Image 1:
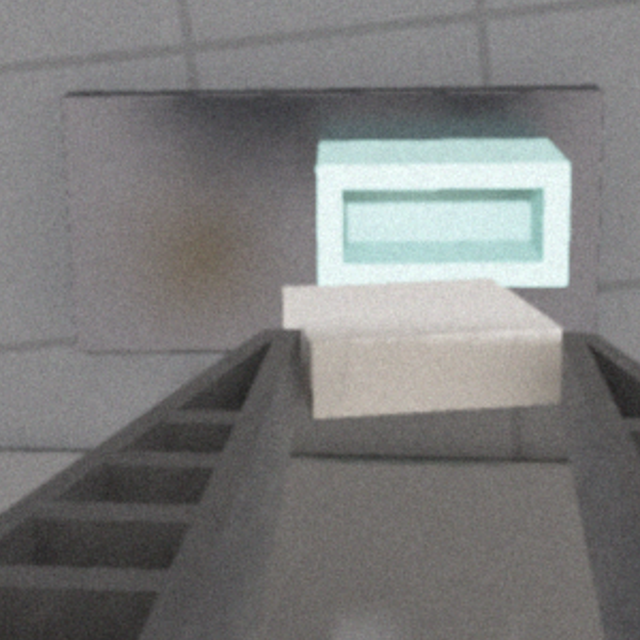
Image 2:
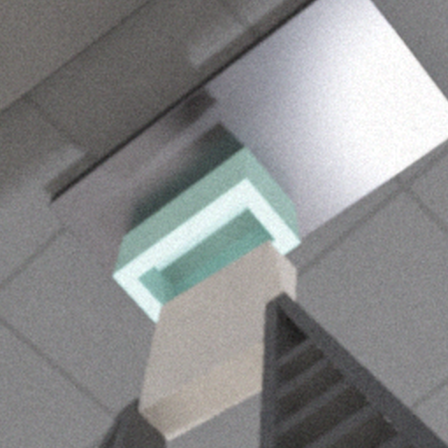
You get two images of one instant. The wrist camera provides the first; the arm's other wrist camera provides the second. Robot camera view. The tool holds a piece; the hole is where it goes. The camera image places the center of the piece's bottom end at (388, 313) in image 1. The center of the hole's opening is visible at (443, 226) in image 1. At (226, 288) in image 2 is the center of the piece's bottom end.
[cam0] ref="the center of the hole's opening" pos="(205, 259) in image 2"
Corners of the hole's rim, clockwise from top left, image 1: (341, 189), (545, 187), (543, 263), (342, 264)
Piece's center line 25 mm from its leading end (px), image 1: (433, 367)
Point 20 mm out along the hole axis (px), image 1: (455, 264)
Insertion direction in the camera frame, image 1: [0.02, -0.20, 0.98]
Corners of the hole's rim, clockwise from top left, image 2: (136, 278), (243, 200), (276, 239), (169, 315)
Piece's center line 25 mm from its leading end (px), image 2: (215, 383)
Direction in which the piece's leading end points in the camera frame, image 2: [0.08, -0.49, 0.87]
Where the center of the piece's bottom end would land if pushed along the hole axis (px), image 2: (228, 223)
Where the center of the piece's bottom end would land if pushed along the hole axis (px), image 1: (381, 250)
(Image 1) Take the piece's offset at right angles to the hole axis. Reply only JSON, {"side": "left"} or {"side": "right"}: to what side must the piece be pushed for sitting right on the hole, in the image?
{"side": "right"}
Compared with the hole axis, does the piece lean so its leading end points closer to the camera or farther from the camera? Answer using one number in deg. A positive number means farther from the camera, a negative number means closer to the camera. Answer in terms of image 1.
+3
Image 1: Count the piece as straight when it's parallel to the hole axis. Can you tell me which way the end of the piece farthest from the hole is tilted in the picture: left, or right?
Right
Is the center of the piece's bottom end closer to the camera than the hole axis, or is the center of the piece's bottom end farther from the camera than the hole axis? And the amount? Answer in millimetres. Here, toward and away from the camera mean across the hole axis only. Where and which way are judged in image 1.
Farther, 1.6 mm
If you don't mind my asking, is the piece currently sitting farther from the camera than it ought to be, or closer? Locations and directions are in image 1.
farther
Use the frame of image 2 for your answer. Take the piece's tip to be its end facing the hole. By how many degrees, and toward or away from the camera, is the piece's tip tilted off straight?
10 degrees, toward the camera.
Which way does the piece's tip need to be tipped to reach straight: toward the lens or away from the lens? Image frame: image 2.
Away from the lens, by 10°.
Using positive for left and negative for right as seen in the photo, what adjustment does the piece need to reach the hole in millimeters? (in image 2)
+4.4 mm
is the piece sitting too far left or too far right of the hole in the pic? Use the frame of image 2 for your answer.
too far right
